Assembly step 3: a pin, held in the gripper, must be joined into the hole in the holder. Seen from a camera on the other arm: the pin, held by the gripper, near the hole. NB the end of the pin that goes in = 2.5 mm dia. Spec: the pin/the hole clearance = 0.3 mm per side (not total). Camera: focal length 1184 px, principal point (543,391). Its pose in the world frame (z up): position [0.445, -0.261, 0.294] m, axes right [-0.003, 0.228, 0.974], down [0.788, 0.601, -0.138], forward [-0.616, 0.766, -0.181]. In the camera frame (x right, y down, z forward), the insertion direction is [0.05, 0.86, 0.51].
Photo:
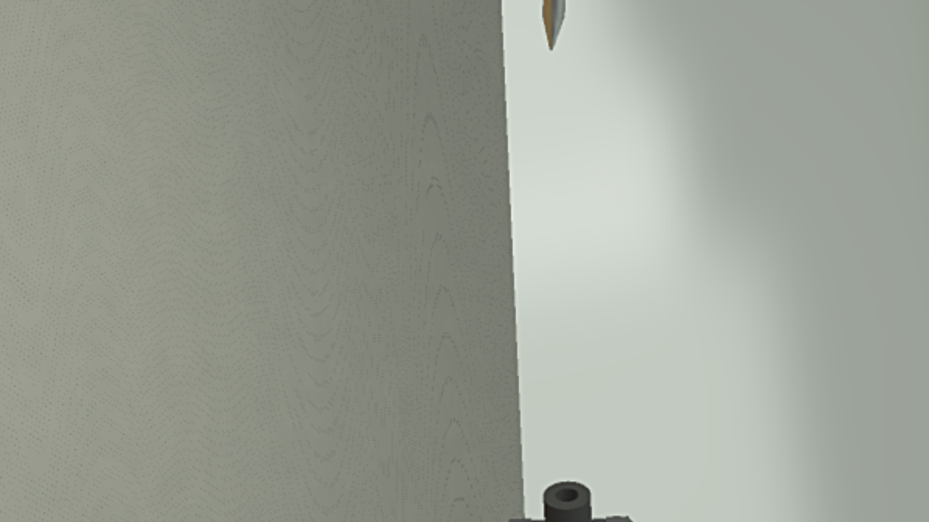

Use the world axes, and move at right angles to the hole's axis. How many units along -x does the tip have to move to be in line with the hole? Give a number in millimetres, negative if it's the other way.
-2

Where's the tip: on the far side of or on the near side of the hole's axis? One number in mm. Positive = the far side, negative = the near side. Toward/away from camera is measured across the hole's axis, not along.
2

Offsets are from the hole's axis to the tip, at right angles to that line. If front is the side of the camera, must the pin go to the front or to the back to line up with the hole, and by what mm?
To the front, 2 mm.

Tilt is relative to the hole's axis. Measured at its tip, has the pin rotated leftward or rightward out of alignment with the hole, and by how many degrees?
Leftward, 6°

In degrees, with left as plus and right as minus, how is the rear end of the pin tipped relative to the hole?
-6°

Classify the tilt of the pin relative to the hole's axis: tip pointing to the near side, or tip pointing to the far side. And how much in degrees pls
1° to the far side

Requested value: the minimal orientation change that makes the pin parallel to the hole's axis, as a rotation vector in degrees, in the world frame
[6, -2, -1]

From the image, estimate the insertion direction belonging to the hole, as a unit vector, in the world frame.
[0.36, 0.92, -0.17]
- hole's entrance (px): (566,495)
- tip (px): (551,50)
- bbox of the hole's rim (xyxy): [555, 488, 578, 501]
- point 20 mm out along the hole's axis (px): (561,362)
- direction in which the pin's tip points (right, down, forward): [-0.06, 0.85, 0.53]
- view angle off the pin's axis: 74°
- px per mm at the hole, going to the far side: 4.4
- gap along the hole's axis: 58 mm
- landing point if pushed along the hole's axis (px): (569,484)
